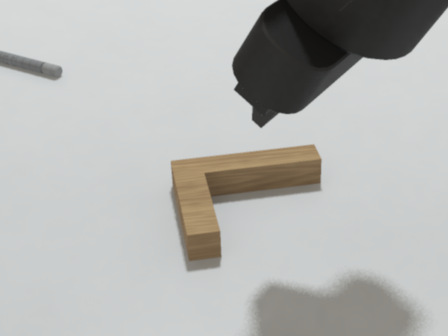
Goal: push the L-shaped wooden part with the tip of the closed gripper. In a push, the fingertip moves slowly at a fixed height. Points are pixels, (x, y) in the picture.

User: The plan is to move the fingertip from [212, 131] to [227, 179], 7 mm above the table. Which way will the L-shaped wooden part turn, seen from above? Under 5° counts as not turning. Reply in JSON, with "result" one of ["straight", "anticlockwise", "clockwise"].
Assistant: {"result": "straight"}
